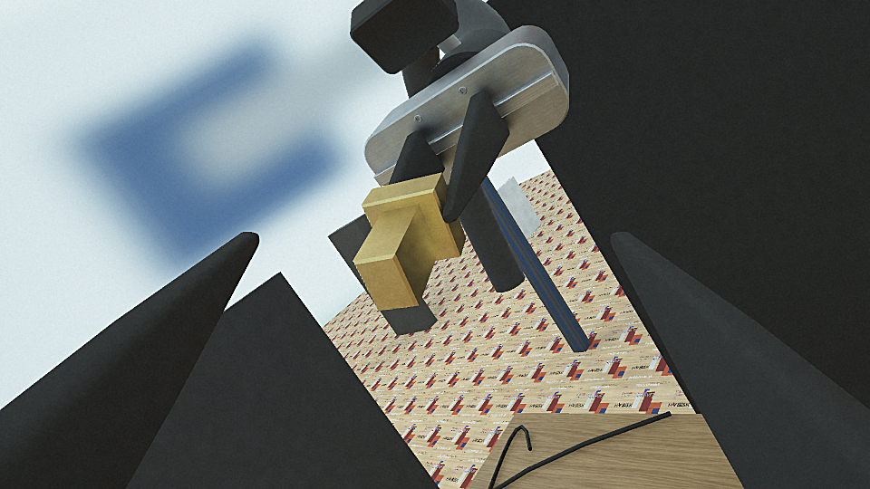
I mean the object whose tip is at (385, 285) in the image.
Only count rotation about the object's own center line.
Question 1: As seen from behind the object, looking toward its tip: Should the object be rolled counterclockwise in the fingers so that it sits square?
No
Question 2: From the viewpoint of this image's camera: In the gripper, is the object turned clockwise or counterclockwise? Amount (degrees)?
Clockwise, 15 degrees
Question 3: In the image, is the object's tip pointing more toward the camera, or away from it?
Toward
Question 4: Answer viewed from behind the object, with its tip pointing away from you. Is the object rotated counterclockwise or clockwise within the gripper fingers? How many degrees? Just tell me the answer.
Counterclockwise, 15 degrees
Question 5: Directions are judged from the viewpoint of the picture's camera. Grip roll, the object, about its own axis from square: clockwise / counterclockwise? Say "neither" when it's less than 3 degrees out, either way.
Clockwise
